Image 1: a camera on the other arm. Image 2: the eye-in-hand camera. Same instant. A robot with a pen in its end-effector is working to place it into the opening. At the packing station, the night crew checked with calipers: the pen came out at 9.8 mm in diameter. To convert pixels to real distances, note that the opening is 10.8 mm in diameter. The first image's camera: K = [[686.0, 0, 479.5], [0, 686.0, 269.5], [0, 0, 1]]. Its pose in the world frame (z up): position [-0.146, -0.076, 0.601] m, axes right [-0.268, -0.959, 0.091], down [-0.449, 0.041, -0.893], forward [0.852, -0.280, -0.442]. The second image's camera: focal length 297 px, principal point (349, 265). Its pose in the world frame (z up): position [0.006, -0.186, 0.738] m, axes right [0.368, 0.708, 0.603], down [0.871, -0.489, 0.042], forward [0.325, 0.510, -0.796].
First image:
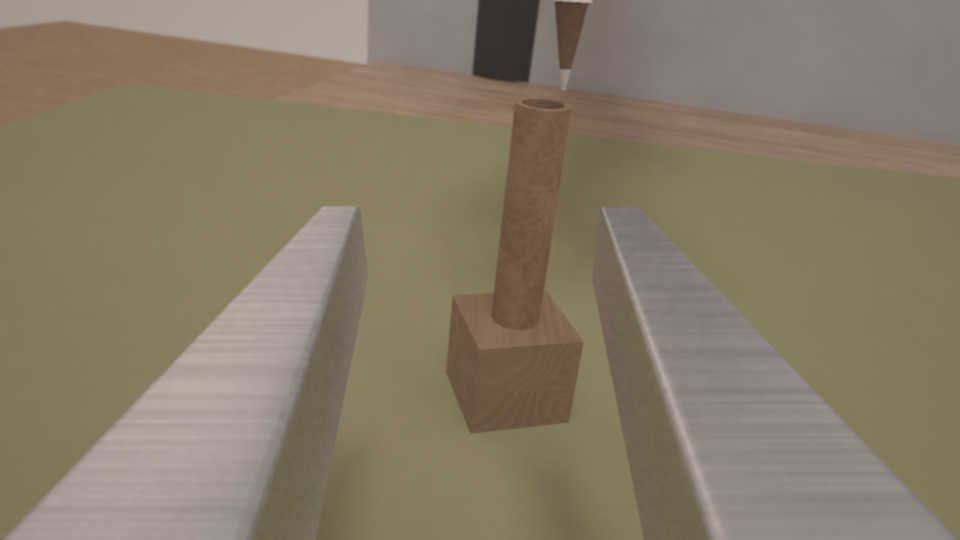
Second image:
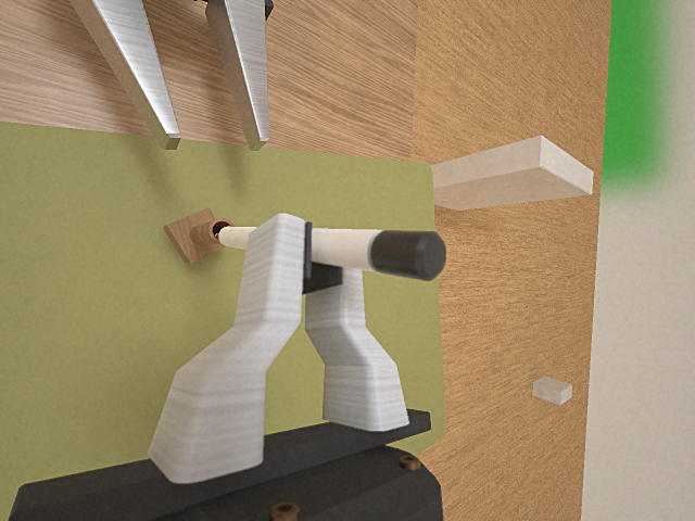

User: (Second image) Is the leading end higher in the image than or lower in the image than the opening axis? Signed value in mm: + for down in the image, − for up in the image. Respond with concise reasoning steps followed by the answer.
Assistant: Leading end at (216, 235), opening at (222, 230)
Gap along the axis ≈ 3.5 mm
Pushed straight in, it lands at (214, 235)
Its miss has a component of 5.0 px down in the image
Scale that way ≈ 1.81 px/mm
Offset = 5.0 / 1.81 = 2.8 mm
Answer: 2.8
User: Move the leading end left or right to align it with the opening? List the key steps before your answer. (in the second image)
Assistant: Leading end at (216, 235), opening at (222, 230)
Gap along the axis ≈ 3.5 mm
Pushed straight in, it lands at (214, 235)
Its miss has a component of 8.3 px left
Scale that way ≈ 1.92 px/mm
Offset = 8.3 / 1.92 = 4.3 mm
Answer: right
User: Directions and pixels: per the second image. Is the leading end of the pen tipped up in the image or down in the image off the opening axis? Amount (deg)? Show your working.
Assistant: Leading end at (216, 235)
50 mm back along its center line: (252, 238)
If it were straight, that would be at (246, 230)
The difference has a component of 8.3 px down in the image
At about 2.45 px/mm, that's 8.3 / 2.45 = 3.4 mm
Its rear end leans asin(3.4 / 50) = 4° that way, so its leading end points up in the image
Answer: up, 4°
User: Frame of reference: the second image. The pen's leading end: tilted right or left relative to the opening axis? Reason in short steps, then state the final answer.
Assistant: Leading end at (216, 235)
50 mm back along its center line: (252, 238)
If it were straight, that would be at (246, 230)
The difference has a component of 6.8 px right
At about 2.45 px/mm, that's 6.8 / 2.45 = 2.8 mm
Its rear end leans asin(2.8 / 50) = 3° that way, so its leading end points left
Answer: left
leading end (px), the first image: (563, 90)
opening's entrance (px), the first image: (543, 104)
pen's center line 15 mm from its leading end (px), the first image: (569, 27)
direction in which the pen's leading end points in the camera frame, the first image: [-0.05, 0.93, 0.37]
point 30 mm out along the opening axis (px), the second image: (239, 227)
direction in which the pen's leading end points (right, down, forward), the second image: [-0.65, -0.11, 0.76]
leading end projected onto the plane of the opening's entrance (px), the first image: (561, 104)
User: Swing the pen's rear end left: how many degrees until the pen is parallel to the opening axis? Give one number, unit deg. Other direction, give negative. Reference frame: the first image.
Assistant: -3
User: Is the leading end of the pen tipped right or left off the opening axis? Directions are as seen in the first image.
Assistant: right
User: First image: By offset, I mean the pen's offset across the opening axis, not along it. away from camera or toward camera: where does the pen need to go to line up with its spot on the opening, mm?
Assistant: toward camera, 2.4 mm
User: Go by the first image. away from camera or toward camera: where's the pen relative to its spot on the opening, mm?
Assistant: away from camera, 2.4 mm
